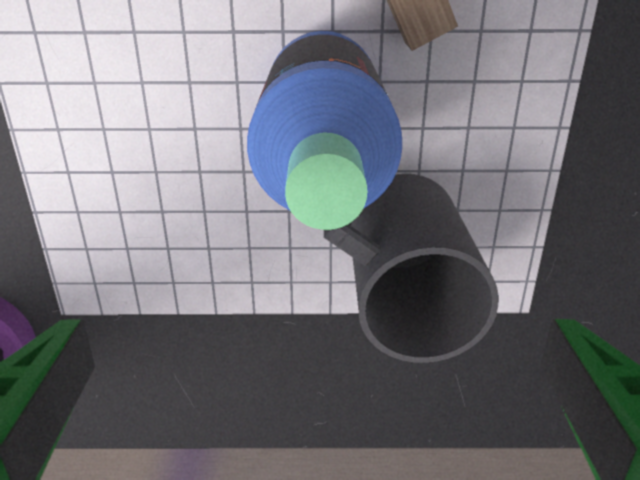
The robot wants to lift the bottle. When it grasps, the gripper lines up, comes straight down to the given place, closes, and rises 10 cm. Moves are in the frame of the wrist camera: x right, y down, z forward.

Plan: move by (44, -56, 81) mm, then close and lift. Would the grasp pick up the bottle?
No.

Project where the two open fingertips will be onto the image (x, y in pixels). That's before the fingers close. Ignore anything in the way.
(298, 155) and (573, 155)

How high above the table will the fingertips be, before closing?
131 mm

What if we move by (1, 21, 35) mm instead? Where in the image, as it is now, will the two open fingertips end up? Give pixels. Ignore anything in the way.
(143, 391) and (497, 391)

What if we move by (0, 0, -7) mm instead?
(76, 349) and (558, 349)
